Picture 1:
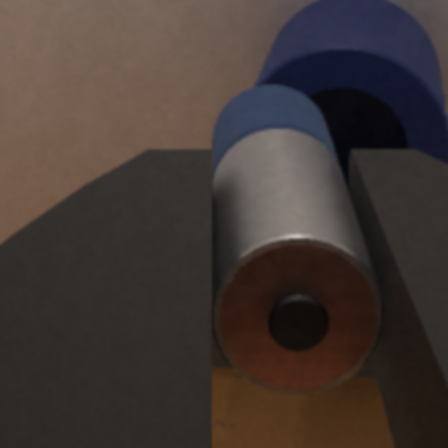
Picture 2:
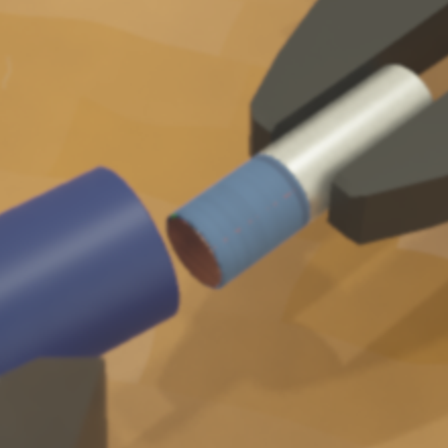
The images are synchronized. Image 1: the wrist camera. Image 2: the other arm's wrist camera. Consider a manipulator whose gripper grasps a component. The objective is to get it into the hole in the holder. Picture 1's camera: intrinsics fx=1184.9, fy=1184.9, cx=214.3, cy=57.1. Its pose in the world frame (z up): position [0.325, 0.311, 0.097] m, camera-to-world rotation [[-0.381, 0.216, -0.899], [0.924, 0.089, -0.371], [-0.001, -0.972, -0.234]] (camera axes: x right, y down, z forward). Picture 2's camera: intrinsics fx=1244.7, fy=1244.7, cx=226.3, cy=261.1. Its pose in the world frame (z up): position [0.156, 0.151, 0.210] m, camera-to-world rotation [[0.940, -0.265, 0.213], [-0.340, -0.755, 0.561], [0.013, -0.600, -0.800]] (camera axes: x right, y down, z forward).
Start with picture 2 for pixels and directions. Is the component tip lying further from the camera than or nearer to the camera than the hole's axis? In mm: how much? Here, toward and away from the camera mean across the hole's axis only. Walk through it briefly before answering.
Picture 2: tip at [193, 253], hole at [136, 241]
Picture 1: tip at [270, 139], hole at [342, 150]
Let g be the gap along the axis, d the offset away from picture 2's camera, and s the offset downward in picture 2
s ≈ 5.8 mm
In picture 2 it looks 7.2 mm out along the axis: 0.96 g - 0.29 d = 7.2
In picture 1 it looks -0.1 mm out along the axis: 0.31 g + 0.74 d + 0.6 s = -0.1
Solving: g = 5.4 mm, d = -7.1 mm
So: 7.1 mm nearer

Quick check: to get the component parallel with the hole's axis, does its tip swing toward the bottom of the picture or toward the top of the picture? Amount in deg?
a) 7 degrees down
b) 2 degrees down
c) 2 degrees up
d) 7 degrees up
d

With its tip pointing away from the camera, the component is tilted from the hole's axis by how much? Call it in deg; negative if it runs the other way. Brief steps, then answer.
Tip at [193, 253]
50 mm back along its center line: [407, 100]
If it were straight, that would be at [436, 126]
The difference has a component of 11.0 px further from the camera
At about 3.03 px/mm, that's 11.0 / 3.03 = 3.6 mm
Its back end leans asin(3.6 / 50) = 4° that way, so its tip points nearer to the camera
So: -4
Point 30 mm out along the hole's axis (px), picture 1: [331, 239]
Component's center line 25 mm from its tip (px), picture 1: [281, 211]
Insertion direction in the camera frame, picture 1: [0.14, -0.23, 0.96]
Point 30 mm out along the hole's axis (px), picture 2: [286, 165]
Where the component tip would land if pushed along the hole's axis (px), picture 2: [164, 268]
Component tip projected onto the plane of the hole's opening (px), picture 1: [274, 127]
